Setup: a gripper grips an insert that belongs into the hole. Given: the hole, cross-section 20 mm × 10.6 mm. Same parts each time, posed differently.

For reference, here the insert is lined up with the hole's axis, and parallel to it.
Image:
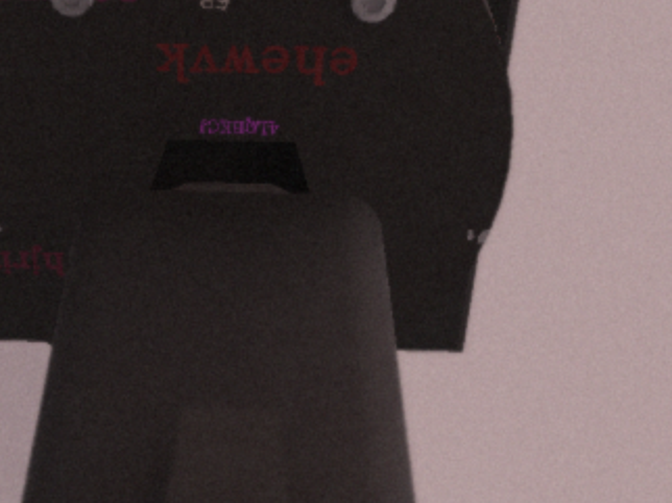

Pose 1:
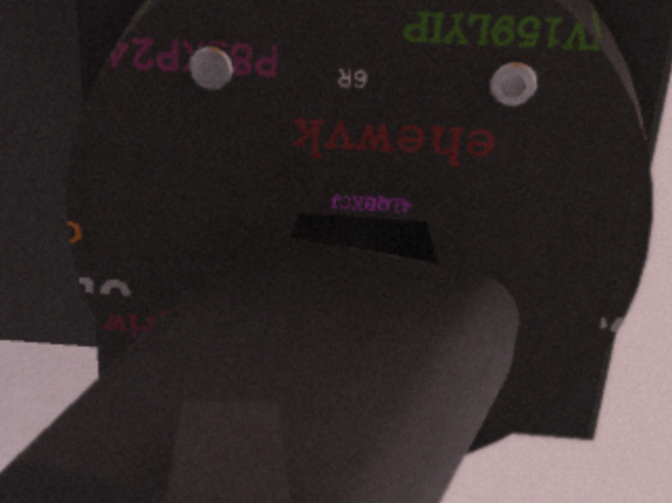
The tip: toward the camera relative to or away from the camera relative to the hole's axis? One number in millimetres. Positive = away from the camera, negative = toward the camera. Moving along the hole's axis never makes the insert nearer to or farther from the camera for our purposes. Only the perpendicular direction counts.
1
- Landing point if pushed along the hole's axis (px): (390, 272)

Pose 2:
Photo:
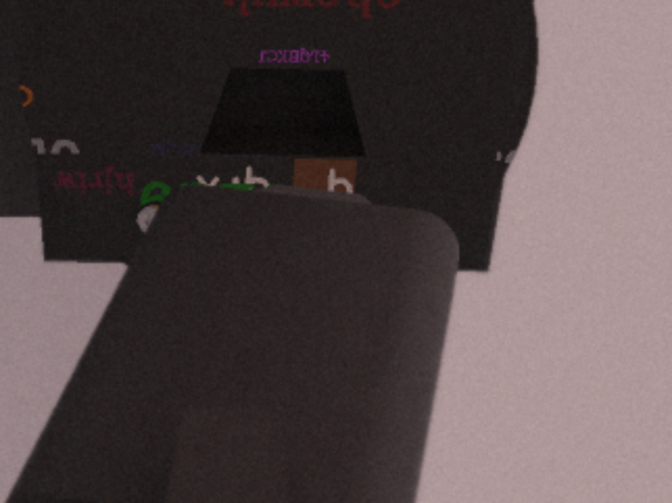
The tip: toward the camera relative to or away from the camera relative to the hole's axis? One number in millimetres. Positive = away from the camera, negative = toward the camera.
-2
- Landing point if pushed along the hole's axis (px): (309, 98)

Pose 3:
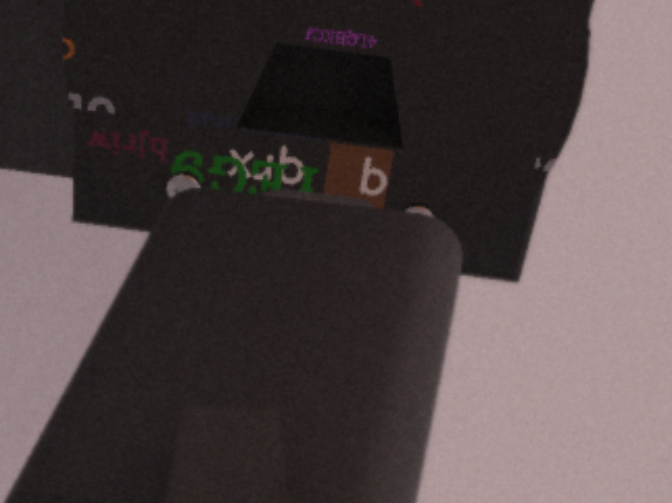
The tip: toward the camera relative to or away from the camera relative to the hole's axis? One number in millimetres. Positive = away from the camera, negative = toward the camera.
1
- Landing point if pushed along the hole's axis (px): (336, 106)

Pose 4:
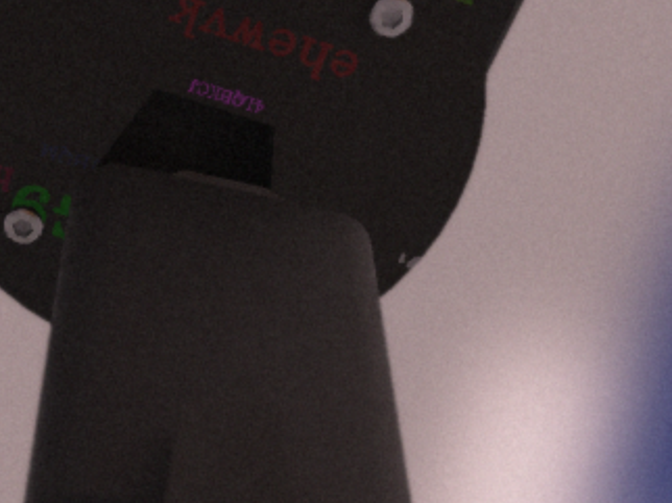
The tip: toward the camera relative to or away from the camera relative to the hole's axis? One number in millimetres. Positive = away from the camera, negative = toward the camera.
2
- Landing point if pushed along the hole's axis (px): (216, 165)

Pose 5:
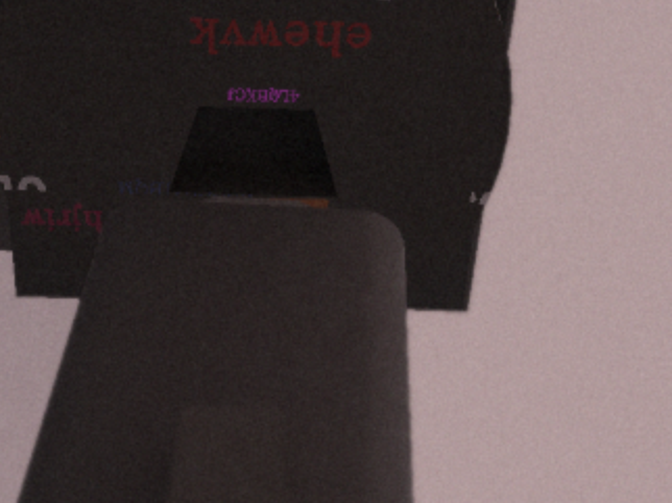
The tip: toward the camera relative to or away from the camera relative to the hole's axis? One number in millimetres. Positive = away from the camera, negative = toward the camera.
-2
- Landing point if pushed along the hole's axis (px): (260, 133)

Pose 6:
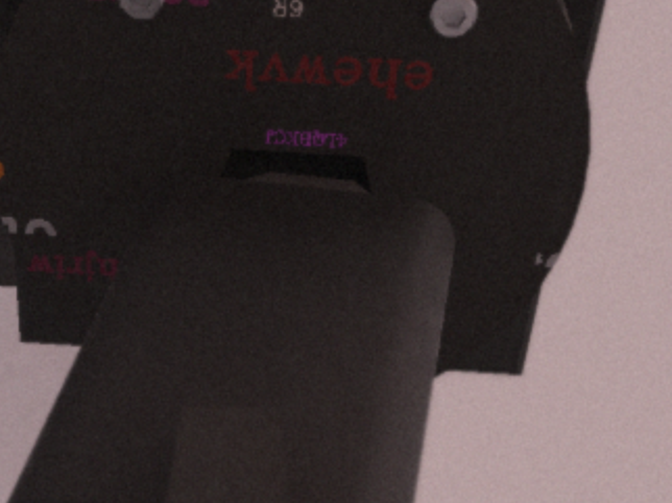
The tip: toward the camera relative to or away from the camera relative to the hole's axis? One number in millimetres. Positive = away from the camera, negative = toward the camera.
0
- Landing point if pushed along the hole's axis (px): (311, 200)
